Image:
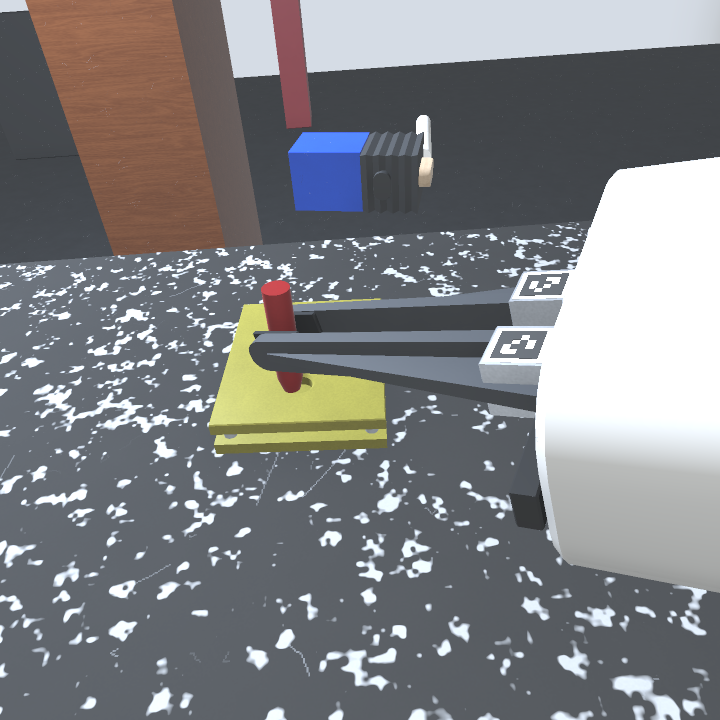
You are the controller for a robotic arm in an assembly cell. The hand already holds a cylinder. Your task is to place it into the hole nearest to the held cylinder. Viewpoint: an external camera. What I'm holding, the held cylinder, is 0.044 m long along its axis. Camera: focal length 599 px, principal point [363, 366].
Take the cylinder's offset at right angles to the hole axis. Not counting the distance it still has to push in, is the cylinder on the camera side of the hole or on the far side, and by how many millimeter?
On the camera side, 4.7 mm.
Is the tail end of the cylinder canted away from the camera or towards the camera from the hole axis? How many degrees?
0°
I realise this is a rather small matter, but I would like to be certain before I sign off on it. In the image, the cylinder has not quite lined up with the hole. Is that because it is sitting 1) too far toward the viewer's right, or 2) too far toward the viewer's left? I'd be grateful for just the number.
2
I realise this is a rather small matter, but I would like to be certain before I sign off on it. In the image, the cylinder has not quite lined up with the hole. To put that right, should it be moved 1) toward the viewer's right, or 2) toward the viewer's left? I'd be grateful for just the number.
1
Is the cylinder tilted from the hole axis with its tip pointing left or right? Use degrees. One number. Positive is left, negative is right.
0
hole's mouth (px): [299, 383]
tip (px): [292, 387]
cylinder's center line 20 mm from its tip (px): [285, 345]
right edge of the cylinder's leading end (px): [300, 385]
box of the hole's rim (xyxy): [286, 375, 312, 391]
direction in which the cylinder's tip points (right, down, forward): [0.05, 0.78, 0.62]
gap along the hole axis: 2.4 mm
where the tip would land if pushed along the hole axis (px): [292, 392]
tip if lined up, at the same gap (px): [298, 378]
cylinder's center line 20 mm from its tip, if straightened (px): [285, 345]
